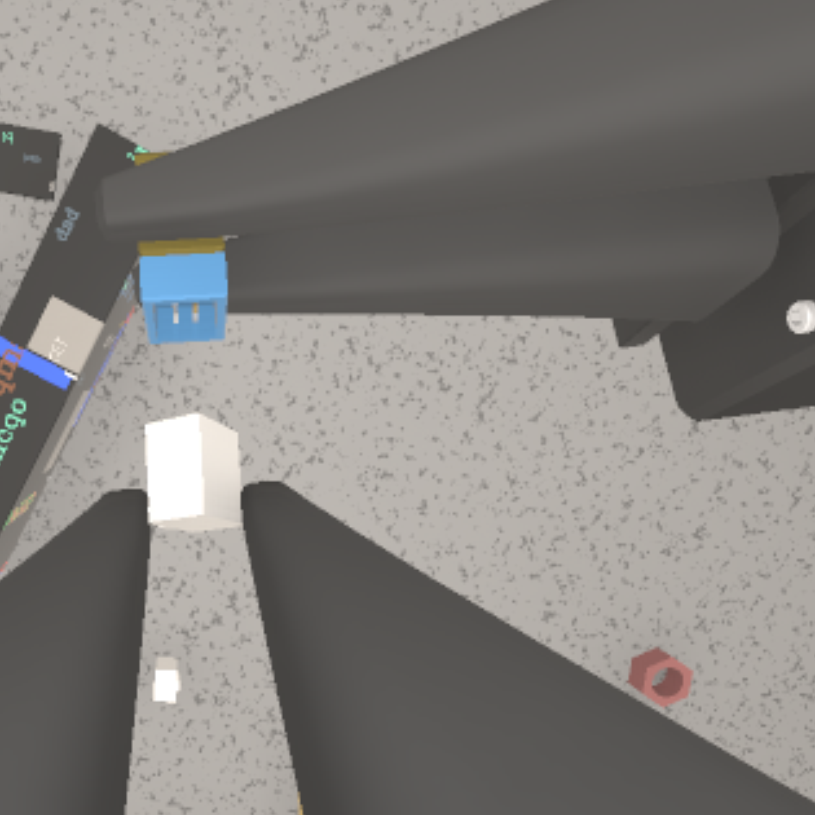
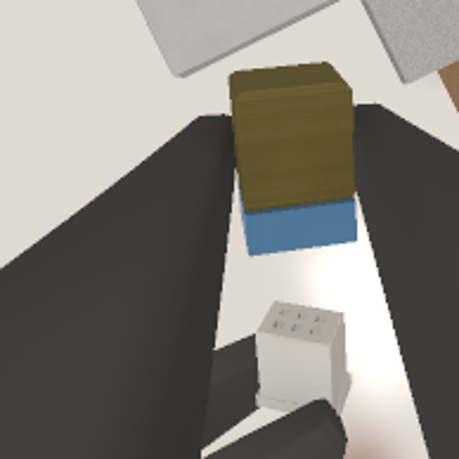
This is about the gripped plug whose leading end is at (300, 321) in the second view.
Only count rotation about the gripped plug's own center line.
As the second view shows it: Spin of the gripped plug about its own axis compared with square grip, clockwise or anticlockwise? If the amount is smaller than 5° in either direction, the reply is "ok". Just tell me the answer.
clockwise
